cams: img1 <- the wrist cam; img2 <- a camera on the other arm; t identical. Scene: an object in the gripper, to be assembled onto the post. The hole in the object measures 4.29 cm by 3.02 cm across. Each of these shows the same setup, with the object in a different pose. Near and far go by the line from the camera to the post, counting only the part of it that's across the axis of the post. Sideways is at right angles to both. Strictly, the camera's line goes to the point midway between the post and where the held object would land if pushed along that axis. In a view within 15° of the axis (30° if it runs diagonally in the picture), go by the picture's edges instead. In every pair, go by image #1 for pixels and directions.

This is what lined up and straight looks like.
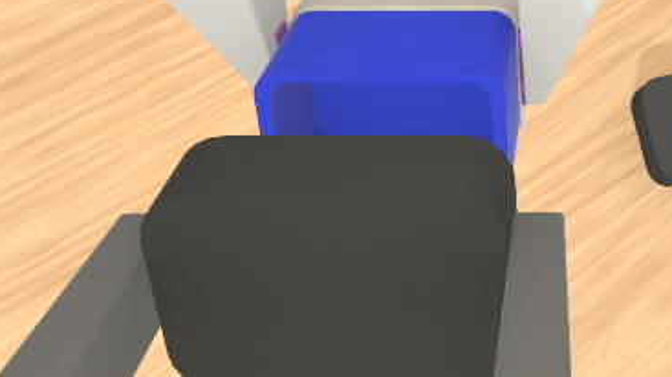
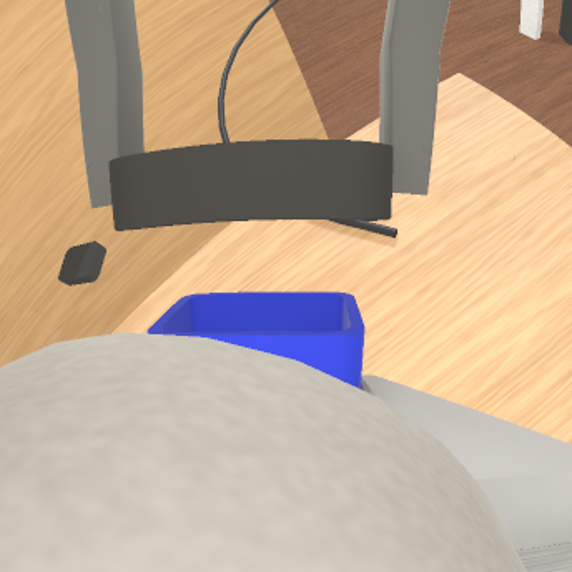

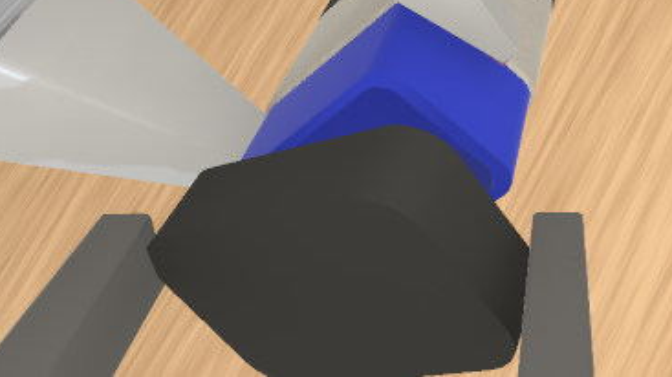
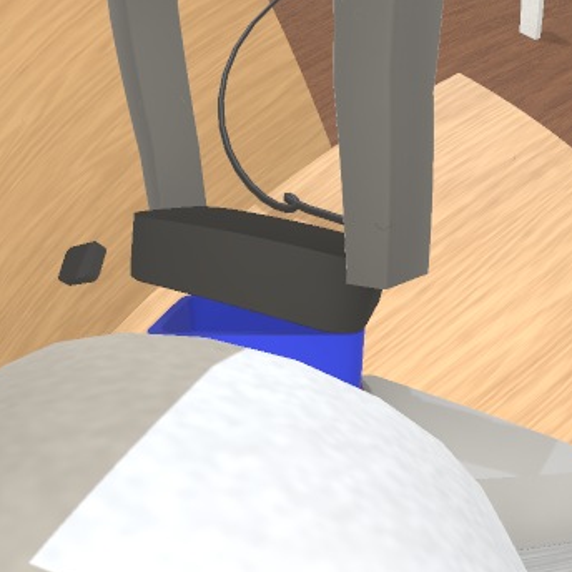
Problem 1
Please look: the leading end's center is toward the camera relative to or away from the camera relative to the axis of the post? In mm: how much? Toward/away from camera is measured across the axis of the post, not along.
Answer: 1.1 mm away
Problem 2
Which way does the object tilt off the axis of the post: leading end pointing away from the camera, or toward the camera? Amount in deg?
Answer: 10° toward
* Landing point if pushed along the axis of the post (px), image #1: [373, 201]
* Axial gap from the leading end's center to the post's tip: 5.1 mm

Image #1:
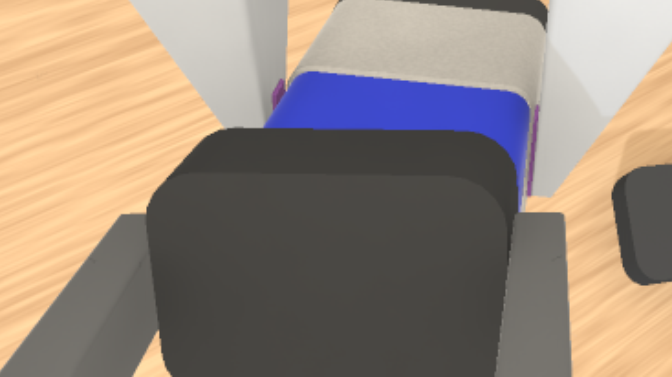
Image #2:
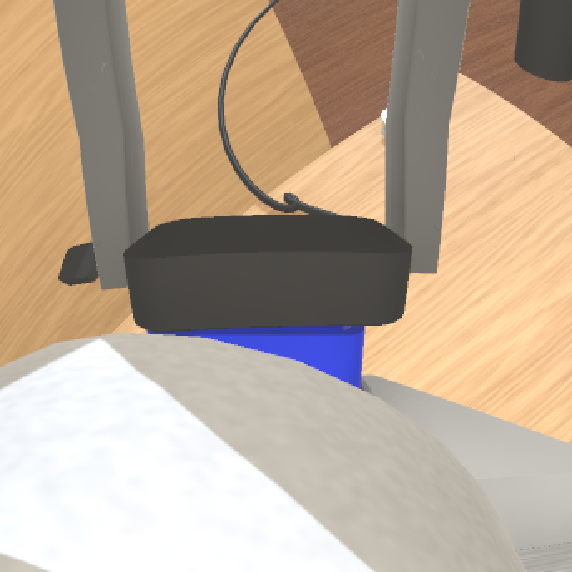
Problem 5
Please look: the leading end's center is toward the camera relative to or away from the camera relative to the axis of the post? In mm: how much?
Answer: 1.6 mm toward
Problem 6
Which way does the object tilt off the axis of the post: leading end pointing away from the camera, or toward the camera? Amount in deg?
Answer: 4° away
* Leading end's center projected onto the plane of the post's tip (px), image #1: [365, 215]
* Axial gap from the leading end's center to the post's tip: 4.8 mm

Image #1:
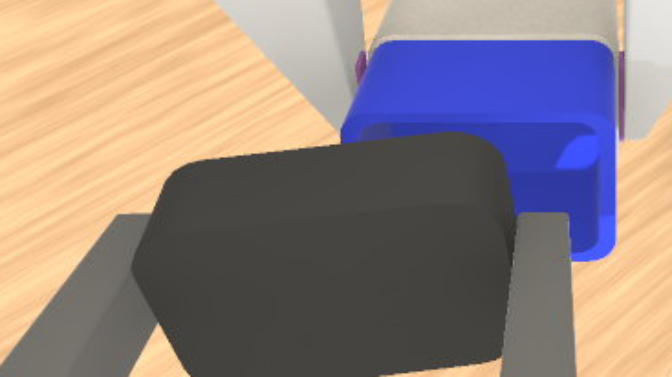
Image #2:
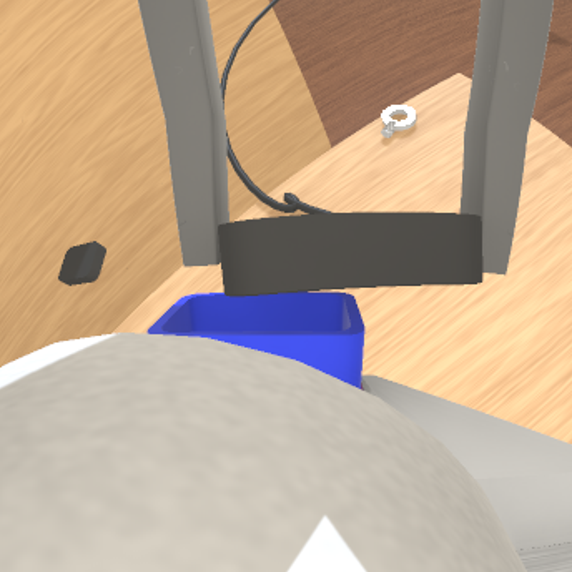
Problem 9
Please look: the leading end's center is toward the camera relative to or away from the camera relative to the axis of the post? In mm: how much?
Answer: 6.5 mm away
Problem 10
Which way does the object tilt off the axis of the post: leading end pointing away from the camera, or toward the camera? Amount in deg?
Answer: 7° toward
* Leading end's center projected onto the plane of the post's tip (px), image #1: [362, 198]
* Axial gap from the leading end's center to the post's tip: 6.1 mm
